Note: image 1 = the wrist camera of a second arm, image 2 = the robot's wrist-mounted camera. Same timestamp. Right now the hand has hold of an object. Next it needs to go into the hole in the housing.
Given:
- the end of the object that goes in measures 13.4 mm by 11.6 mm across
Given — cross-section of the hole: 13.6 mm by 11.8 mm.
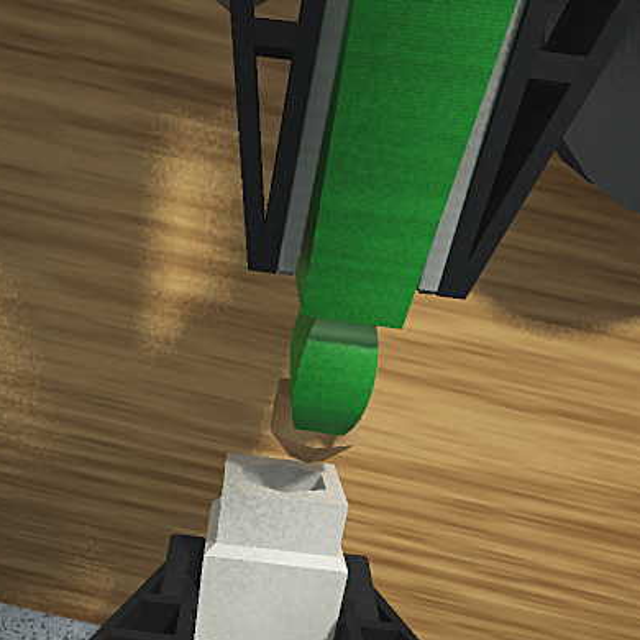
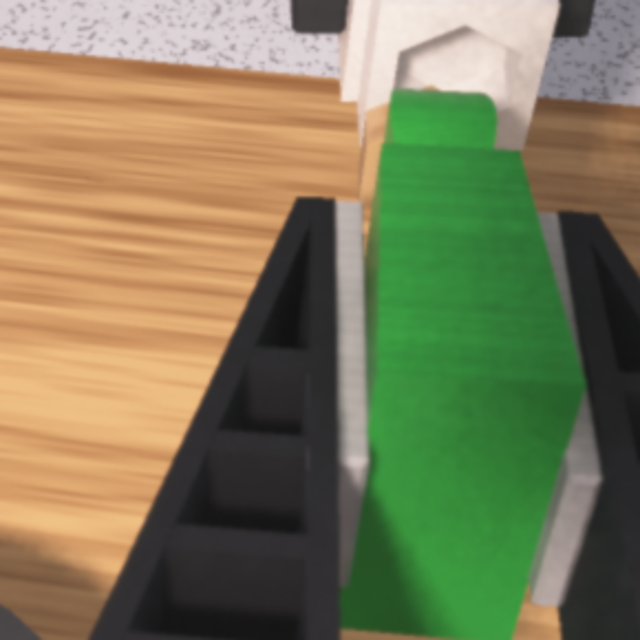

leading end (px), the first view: (306, 455)
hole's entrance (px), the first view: (282, 477)
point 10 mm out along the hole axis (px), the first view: (293, 407)
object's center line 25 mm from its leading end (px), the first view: (349, 269)
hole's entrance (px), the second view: (454, 79)
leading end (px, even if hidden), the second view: (420, 119)
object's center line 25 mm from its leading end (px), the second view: (431, 280)
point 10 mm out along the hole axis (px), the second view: (462, 147)
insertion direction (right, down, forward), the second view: [0.10, -0.76, 0.64]
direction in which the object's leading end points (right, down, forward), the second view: [0.14, -0.68, 0.72]
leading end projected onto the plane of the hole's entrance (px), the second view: (418, 102)
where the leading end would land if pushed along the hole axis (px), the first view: (302, 473)
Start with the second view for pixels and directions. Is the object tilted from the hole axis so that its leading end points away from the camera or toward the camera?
away
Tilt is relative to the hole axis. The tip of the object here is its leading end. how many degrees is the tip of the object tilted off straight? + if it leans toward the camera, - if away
-7°
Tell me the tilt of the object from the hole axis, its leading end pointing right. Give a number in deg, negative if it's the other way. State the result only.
1
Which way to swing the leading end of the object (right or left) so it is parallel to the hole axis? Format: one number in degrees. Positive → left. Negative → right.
1
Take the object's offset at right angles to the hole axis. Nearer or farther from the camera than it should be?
farther
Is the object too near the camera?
No
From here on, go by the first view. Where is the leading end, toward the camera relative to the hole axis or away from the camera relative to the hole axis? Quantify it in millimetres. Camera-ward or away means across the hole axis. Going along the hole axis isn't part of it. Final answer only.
3 mm away
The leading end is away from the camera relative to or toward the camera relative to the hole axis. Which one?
away
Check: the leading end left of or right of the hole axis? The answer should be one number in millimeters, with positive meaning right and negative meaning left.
3
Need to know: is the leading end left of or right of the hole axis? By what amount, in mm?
3 mm right
